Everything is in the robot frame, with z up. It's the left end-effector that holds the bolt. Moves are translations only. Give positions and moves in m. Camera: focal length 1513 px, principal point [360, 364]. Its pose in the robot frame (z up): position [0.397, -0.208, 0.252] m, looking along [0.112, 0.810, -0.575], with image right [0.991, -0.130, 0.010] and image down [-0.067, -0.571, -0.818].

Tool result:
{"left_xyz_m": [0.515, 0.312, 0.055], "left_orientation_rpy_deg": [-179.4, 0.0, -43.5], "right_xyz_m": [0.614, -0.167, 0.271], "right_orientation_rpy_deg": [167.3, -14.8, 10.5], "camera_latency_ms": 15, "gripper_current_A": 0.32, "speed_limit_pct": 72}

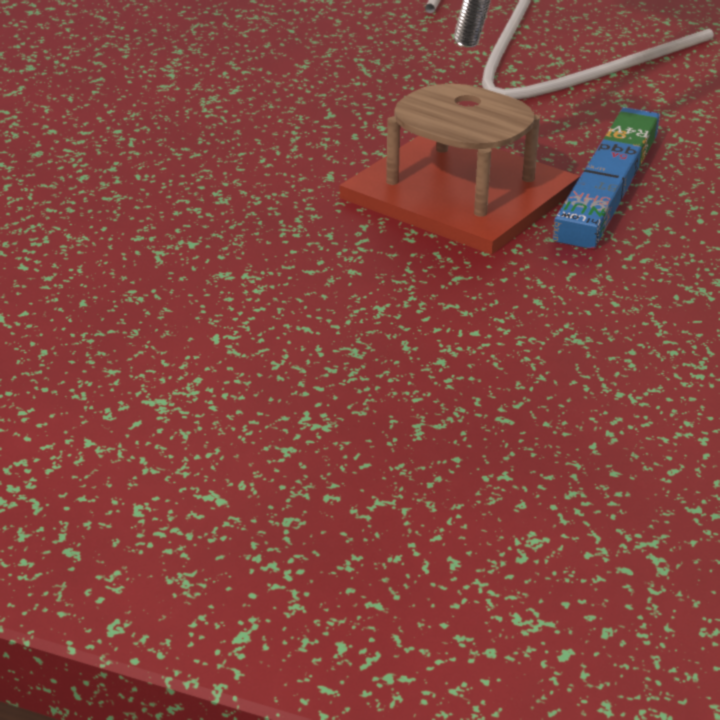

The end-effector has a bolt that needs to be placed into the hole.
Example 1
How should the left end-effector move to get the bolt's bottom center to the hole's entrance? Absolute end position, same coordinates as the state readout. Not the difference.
[0.517, 0.312, 0.029]
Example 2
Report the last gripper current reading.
0.32 A
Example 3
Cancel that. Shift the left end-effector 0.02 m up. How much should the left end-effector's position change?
[0.000, 0.000, 0.020]
